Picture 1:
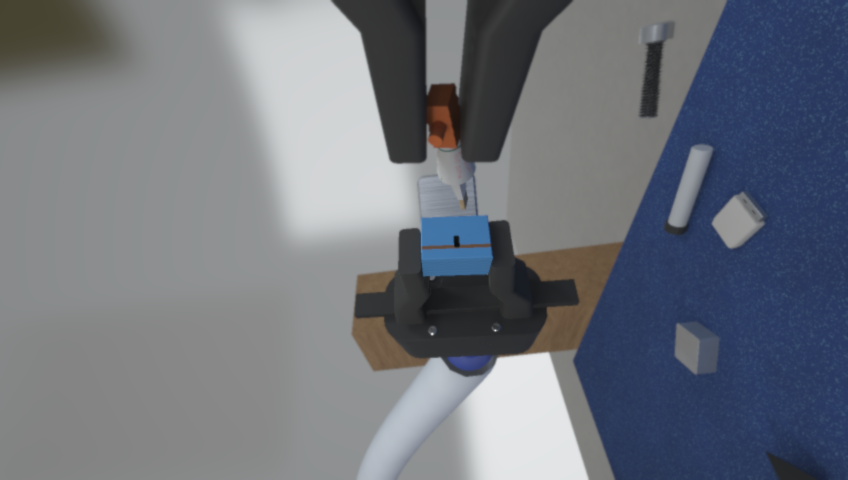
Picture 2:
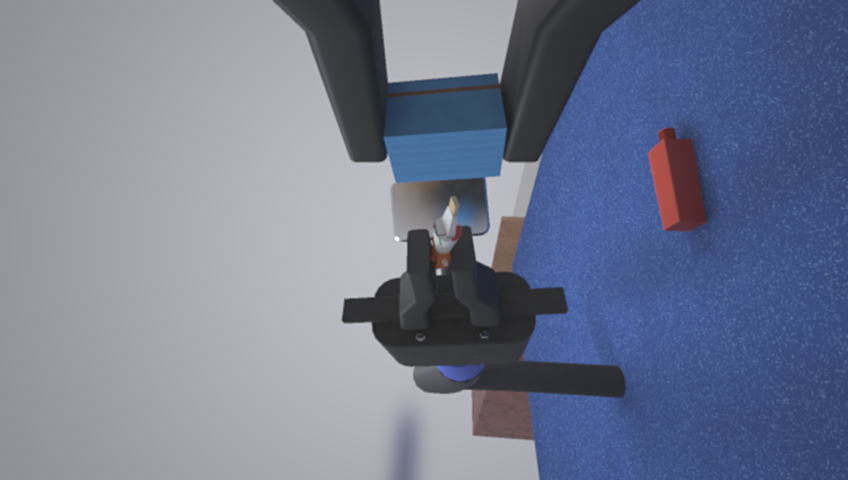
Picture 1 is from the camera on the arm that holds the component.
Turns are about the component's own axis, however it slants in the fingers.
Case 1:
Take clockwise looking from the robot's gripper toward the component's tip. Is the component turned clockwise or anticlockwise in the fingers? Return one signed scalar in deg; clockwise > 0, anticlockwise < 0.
15.3

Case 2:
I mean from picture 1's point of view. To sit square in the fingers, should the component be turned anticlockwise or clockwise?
anticlockwise

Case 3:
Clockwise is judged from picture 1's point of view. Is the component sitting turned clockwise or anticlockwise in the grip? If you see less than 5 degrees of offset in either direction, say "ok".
clockwise
